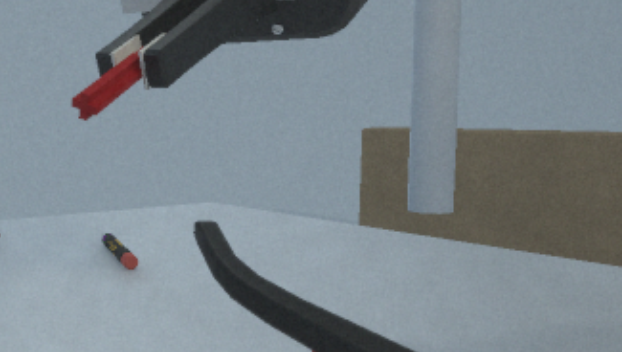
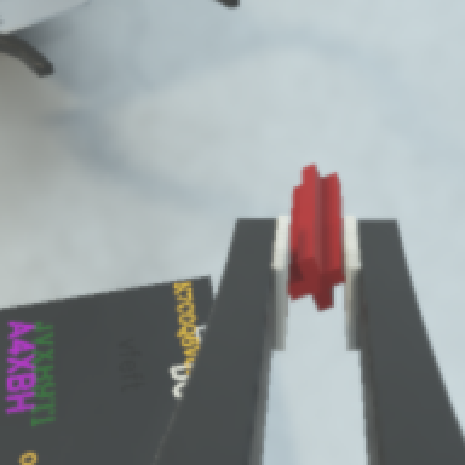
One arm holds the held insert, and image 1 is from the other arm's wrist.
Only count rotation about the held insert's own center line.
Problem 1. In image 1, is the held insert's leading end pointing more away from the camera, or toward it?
toward

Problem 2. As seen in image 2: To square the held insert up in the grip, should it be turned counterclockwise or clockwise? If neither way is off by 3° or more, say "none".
clockwise

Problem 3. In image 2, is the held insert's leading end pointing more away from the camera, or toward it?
away

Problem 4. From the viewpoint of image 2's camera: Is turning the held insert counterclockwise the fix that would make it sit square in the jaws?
no
